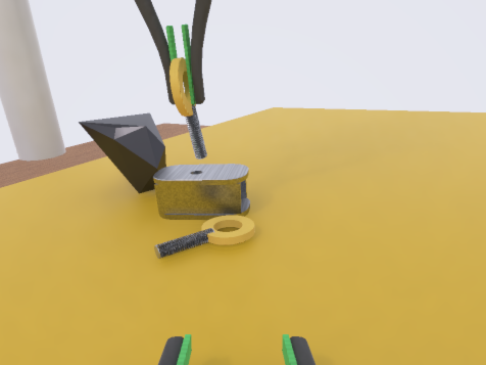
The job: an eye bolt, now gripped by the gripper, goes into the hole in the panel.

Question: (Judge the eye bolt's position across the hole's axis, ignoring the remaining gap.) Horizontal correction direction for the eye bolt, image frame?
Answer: left
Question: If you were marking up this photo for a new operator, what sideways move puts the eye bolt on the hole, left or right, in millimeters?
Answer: Left, 4 mm
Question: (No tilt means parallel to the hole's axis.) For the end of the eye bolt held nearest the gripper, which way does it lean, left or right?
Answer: left
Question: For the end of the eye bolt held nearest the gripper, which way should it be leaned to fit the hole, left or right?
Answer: right
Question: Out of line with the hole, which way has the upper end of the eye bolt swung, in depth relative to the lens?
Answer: Toward the lens
